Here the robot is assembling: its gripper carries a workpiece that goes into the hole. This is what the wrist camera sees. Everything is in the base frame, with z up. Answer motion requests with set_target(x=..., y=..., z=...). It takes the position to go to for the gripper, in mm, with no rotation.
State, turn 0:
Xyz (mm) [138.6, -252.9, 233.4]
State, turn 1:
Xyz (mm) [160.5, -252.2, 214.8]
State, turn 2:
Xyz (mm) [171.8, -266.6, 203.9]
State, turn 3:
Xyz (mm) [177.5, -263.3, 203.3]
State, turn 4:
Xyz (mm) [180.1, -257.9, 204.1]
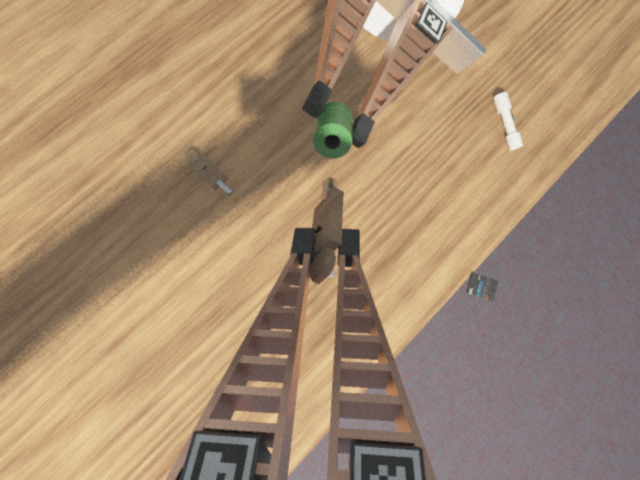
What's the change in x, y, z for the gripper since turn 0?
[41.5, -5.0, -29.3]
